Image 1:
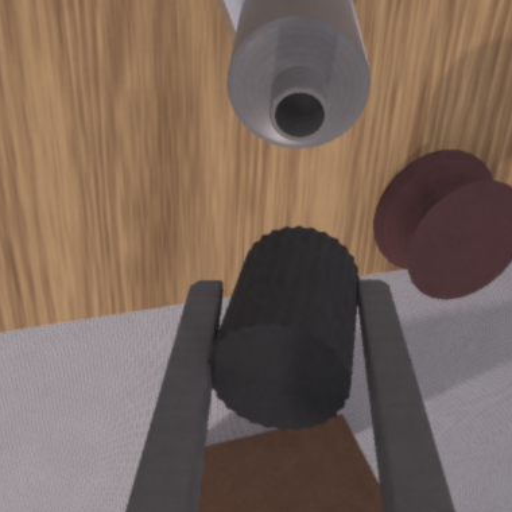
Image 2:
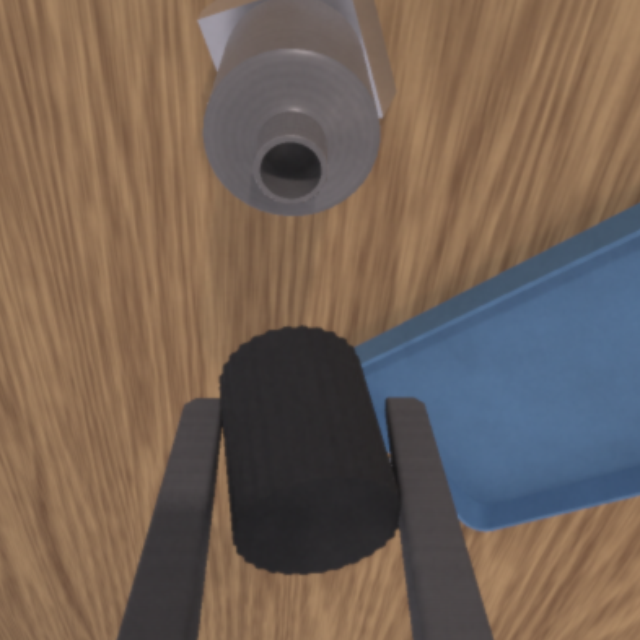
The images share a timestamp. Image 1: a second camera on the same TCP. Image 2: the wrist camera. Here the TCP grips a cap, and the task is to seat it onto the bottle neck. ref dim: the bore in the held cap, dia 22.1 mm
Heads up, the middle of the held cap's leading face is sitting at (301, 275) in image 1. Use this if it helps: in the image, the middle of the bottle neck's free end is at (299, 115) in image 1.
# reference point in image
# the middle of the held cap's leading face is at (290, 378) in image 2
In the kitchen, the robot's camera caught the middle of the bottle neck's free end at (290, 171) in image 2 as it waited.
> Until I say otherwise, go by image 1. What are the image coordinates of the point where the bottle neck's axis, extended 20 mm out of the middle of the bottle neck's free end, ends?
(300, 144)
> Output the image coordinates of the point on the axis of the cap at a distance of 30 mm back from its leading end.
(279, 372)
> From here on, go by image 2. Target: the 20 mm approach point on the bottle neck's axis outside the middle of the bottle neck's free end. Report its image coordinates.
(289, 204)
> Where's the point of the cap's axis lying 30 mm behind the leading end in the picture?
(317, 518)
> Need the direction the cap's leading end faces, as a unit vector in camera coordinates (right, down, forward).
[-0.16, -0.64, 0.75]
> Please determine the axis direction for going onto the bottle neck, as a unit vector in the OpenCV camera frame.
[-0.02, -0.57, 0.82]
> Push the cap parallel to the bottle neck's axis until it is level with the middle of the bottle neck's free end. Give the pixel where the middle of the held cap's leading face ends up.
(294, 179)
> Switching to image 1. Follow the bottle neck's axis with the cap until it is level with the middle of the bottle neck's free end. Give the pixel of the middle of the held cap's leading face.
(296, 108)
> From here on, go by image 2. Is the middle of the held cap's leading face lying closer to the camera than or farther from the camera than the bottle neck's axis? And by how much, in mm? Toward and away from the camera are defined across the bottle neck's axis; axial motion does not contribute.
Farther, 2.6 mm
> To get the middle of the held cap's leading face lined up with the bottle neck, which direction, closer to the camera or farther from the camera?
Closer
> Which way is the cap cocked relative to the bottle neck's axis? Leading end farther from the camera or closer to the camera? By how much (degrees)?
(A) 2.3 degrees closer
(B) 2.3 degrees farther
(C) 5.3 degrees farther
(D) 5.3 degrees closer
D
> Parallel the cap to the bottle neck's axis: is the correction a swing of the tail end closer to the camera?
Yes
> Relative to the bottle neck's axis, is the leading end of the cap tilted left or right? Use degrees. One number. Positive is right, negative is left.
-8.8
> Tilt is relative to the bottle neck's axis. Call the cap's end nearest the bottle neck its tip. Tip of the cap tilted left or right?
Left
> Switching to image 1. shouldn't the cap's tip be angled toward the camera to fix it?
yes
